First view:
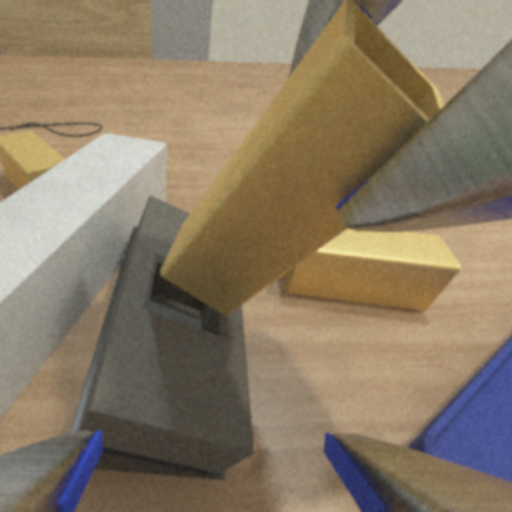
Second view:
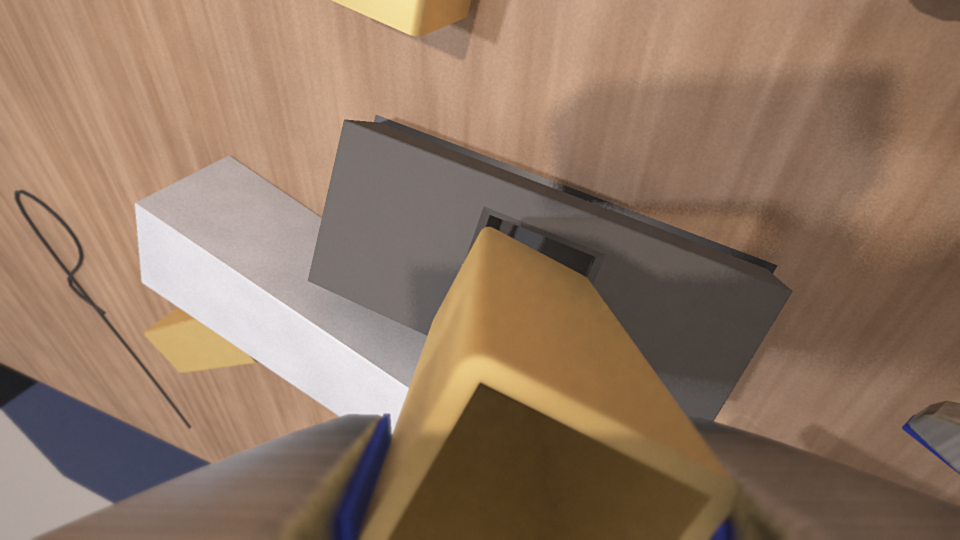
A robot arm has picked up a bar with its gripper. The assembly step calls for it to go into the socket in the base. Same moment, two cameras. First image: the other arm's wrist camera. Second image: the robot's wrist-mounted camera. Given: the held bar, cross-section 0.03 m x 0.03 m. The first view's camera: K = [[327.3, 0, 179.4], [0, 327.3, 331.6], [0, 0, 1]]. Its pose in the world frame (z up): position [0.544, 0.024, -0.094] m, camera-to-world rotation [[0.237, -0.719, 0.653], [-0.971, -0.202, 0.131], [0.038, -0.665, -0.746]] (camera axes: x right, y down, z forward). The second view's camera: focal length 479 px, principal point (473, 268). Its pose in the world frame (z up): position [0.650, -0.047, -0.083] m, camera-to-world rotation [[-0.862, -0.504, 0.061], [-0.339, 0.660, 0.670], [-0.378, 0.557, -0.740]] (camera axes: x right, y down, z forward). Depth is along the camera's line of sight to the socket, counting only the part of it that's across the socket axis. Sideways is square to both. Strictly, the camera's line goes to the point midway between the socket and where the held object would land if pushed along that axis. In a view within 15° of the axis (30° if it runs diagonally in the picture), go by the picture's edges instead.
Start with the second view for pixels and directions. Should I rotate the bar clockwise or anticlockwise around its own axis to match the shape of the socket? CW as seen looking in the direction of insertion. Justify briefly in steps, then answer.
Across its leading end, its midline runs from (456, 276) to (562, 331)
Matched to the socket, that would run from (452, 284) to (566, 323)
So it's rolled about 8° clockwise
Answer: anticlockwise
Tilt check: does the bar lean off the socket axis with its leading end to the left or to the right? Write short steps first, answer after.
Leading end at (509, 304)
50 mm back along its center line: (520, 411)
If it were straight, that would be at (439, 407)
The difference has a component of 78.5 px to the right
At about 6.5 px/mm, that's 78.5 / 6.5 = 12.1 mm
Its rear end leans asin(12.1 / 50) = 14° that way, so its leading end points to the left
Answer: left
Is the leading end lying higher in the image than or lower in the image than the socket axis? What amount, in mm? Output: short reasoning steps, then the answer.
Leading end at (509, 304), socket at (520, 287)
Gap along the axis ≈ 14.6 mm
Pushed straight in, it lands at (521, 287)
Its miss has a component of 0.3 px toward the bottom of the picture
Scale that way ≈ 3.45 px/mm
Offset = 0.3 / 3.45 = 0.1 mm
Answer: lower, 0.1 mm
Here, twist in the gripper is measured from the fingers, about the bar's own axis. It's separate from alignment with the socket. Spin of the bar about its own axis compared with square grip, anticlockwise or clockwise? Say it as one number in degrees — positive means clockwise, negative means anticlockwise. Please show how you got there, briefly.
Across its leading end, its midline runs from (456, 276) to (562, 331)
Square in the fingers, that would run from (449, 304) to (570, 304)
So it's rolled about 29° clockwise
Answer: 29
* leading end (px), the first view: (205, 267)
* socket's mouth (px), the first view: (189, 293)
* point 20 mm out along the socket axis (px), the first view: (212, 257)
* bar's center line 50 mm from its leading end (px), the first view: (307, 163)
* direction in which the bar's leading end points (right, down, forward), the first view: [-0.46, 0.38, 0.80]
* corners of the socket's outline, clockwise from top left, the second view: (487, 215), (595, 258), (552, 356), (454, 313)
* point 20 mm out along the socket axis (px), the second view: (504, 311)
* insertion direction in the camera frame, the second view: [0.28, -0.24, 0.93]
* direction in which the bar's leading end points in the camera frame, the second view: [0.04, -0.24, 0.97]
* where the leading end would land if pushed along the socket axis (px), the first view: (189, 293)
